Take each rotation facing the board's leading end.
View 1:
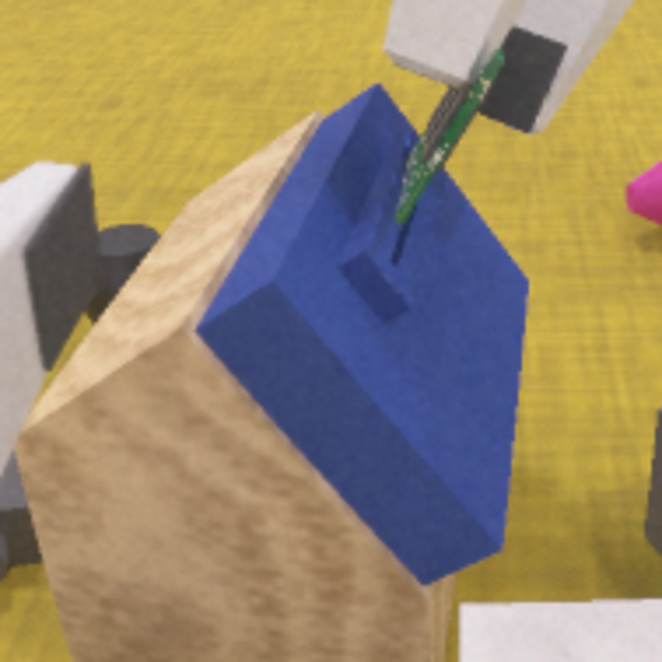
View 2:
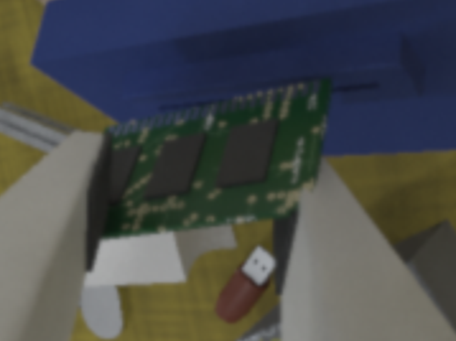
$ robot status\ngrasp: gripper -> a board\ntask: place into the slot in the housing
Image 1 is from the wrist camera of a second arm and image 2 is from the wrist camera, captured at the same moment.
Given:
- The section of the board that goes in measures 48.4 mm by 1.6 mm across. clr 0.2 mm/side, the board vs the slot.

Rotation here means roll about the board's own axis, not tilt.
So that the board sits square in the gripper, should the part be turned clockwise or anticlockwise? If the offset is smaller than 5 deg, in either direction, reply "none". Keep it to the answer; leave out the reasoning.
Anticlockwise
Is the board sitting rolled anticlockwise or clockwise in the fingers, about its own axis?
Clockwise
